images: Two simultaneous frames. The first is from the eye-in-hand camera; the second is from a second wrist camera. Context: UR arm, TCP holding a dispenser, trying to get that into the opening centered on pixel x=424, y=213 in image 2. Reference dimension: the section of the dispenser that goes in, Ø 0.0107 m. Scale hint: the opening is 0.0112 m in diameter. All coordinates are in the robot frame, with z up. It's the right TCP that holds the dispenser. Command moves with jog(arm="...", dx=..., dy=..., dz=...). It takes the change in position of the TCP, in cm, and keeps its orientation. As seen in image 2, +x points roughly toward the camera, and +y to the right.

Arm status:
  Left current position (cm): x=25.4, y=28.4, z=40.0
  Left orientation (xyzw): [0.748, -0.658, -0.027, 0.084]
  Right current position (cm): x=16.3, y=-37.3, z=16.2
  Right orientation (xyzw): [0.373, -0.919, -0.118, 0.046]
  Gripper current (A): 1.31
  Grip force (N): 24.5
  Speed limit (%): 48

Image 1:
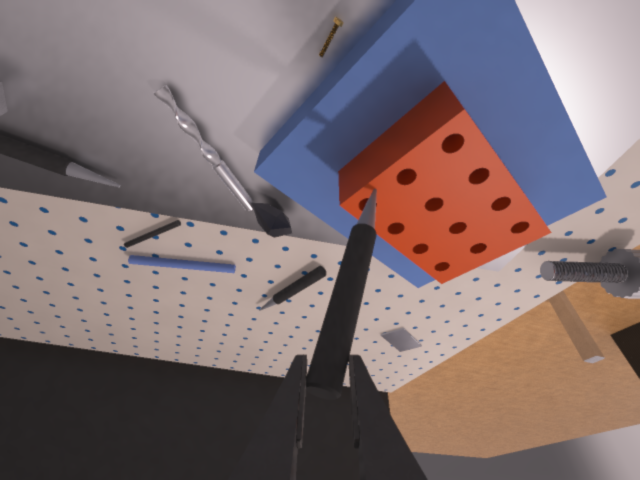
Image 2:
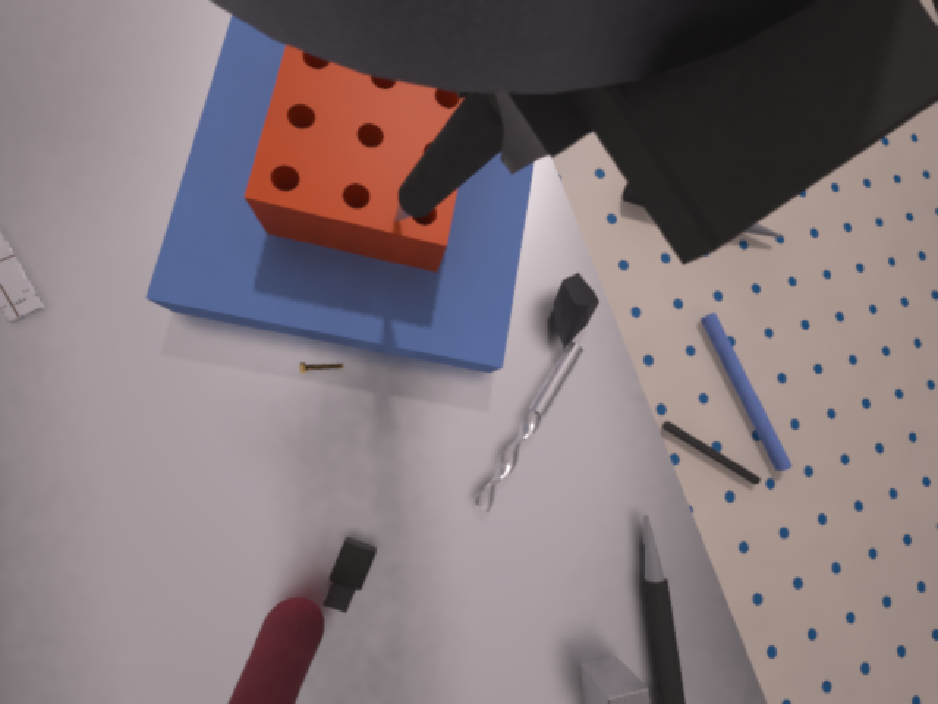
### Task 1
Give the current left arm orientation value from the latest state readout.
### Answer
[0.748, -0.658, -0.027, 0.084]
